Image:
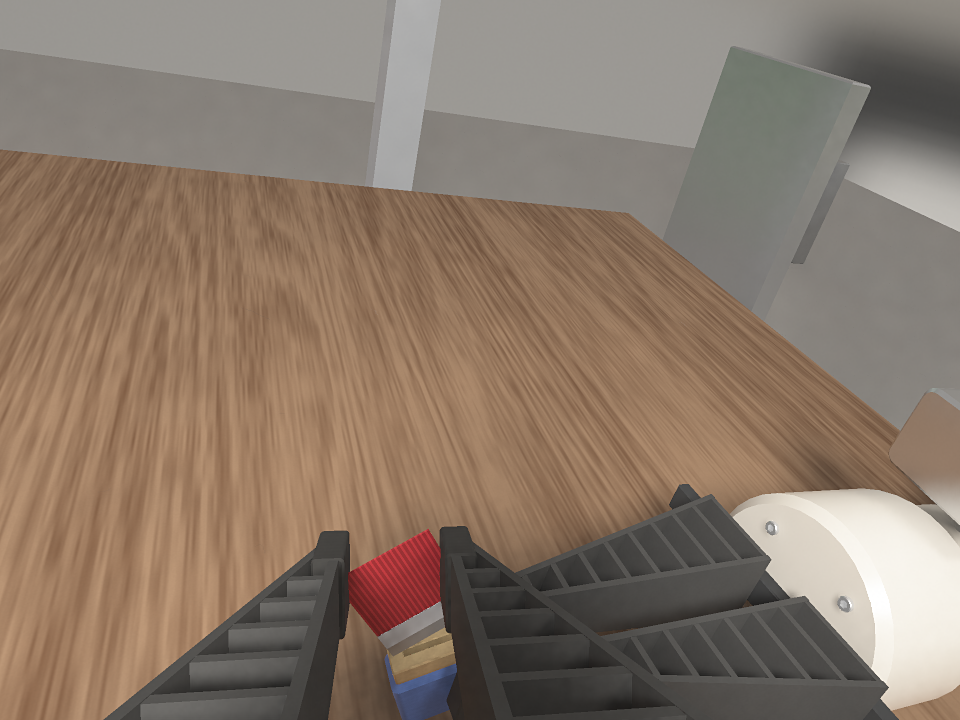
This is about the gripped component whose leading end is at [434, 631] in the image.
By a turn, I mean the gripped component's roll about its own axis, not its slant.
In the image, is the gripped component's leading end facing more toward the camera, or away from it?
Away
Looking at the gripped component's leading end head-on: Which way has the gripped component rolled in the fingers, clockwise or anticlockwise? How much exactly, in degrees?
Clockwise, 16 degrees
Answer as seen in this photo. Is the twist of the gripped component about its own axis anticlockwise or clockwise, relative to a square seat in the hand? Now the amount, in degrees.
Anticlockwise, 16 degrees
